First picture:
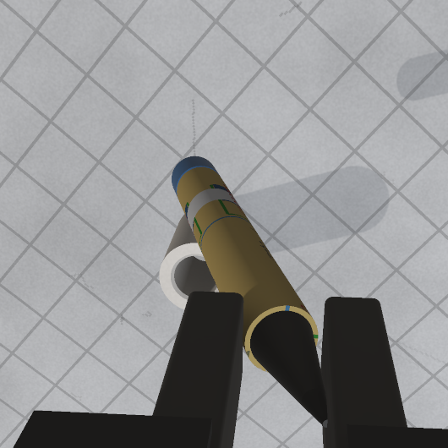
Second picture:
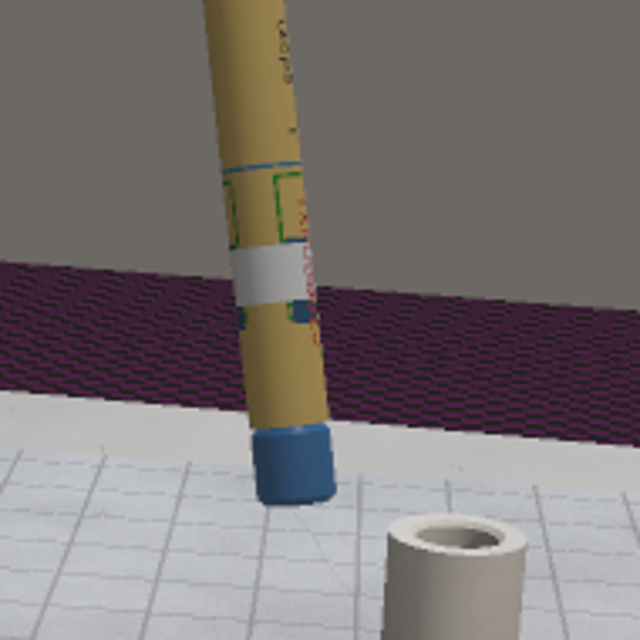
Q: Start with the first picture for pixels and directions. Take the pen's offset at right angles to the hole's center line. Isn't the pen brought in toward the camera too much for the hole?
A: Yes
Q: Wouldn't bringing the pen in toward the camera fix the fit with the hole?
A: No
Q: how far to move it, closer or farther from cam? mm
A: farther, 27.2 mm
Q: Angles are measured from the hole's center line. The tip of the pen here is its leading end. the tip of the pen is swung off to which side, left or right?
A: left
